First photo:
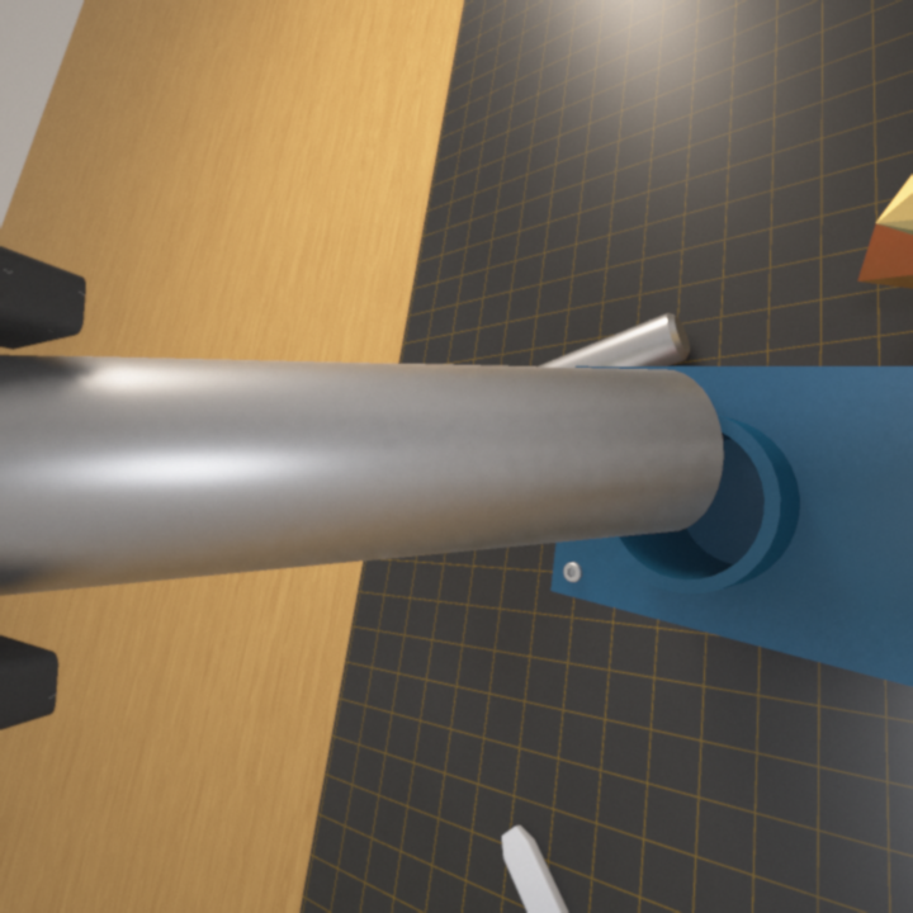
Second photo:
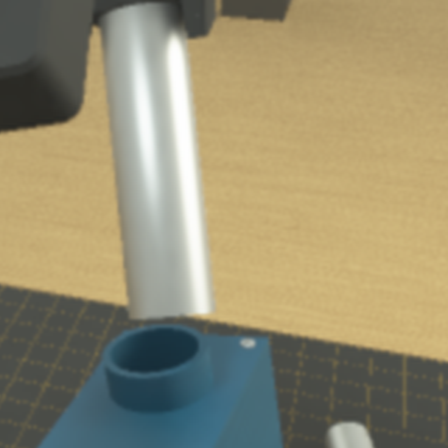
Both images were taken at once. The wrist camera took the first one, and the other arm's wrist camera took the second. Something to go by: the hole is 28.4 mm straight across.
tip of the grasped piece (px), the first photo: [662, 450]
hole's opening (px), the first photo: [681, 500]
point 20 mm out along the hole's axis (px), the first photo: [632, 500]
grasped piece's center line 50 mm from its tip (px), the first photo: [366, 461]
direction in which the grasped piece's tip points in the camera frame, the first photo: [0.92, -0.03, 0.39]
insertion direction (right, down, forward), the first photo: [0.65, 0.06, 0.76]
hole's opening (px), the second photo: [154, 349]
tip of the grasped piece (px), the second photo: [172, 315]
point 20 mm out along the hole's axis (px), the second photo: [144, 293]
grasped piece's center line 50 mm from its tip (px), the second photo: [155, 155]
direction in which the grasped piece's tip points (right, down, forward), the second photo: [0.09, 0.99, -0.07]
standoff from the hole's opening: 13.2 mm
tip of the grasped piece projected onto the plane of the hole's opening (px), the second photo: [178, 352]
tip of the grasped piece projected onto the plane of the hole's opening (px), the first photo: [692, 455]
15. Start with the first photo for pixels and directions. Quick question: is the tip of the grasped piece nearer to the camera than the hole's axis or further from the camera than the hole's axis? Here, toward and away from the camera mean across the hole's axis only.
nearer
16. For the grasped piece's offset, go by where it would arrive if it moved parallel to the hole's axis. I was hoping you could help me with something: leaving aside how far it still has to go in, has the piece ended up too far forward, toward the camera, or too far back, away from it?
forward
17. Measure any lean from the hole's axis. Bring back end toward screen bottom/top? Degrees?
Toward screen top, 6°
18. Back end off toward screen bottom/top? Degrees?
Toward screen bottom, 6°
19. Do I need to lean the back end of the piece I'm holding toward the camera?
Yes.
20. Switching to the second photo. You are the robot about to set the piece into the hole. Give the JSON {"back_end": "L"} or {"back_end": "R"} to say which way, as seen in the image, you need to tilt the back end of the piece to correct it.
{"back_end": "L"}
